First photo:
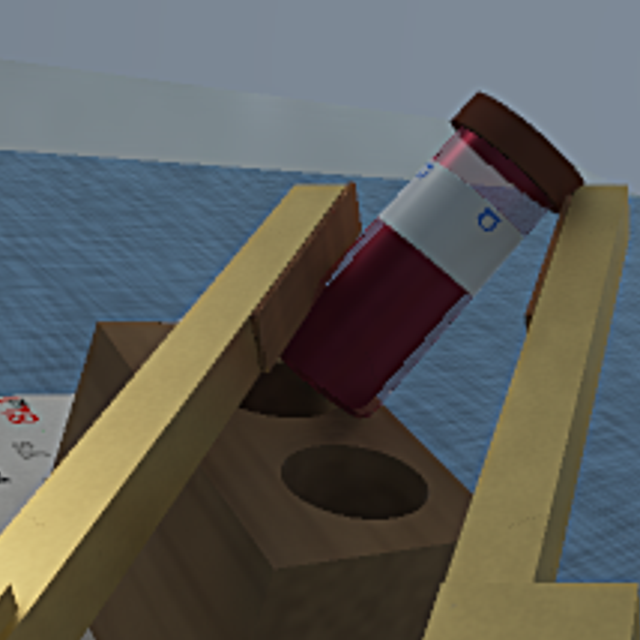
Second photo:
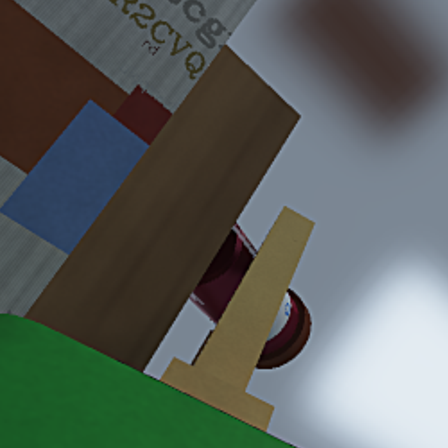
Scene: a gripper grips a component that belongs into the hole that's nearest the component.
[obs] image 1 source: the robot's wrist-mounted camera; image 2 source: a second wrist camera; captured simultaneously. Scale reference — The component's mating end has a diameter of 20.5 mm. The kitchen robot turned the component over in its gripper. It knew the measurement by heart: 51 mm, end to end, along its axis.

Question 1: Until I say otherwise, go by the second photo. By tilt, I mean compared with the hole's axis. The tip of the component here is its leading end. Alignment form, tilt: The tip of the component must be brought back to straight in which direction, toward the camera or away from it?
The tip must be brought back 29° away from the camera.
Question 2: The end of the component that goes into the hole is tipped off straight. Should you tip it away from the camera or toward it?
away
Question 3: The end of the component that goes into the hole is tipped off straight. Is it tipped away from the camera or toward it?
toward
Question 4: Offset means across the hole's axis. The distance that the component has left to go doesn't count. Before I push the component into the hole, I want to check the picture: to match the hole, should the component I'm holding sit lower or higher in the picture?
higher
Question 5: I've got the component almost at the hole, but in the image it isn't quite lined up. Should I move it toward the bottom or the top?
top
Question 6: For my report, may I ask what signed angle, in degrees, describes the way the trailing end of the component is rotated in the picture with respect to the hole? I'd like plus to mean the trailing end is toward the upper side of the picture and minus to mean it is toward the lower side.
-9°
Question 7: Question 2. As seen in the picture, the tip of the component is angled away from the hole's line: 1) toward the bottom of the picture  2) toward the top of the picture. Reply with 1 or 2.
2
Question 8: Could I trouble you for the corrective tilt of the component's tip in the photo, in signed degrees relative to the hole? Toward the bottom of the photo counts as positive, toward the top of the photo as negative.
+9°
